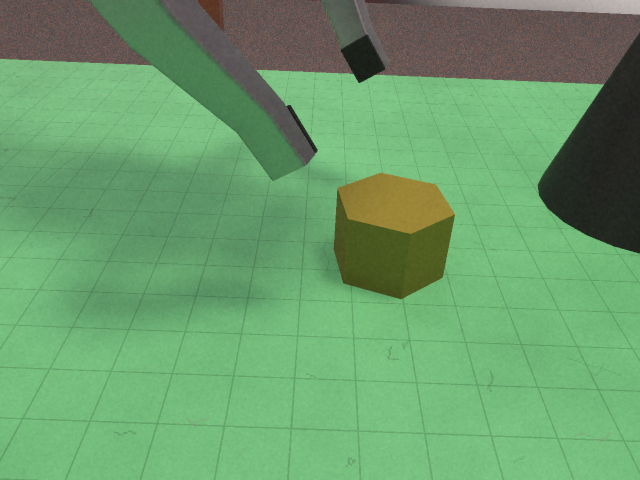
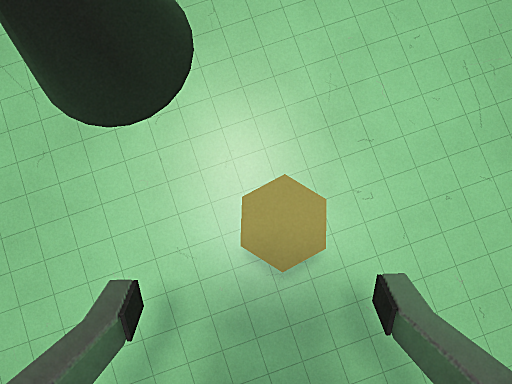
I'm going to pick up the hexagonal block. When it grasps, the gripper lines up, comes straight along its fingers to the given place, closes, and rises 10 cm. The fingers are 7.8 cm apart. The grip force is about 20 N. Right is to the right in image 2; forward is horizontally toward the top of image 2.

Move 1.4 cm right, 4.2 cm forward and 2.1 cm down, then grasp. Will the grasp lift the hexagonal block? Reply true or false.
false

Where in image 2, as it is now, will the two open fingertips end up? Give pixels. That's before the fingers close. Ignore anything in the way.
(196, 177) and (387, 173)

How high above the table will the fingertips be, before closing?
2.7 cm
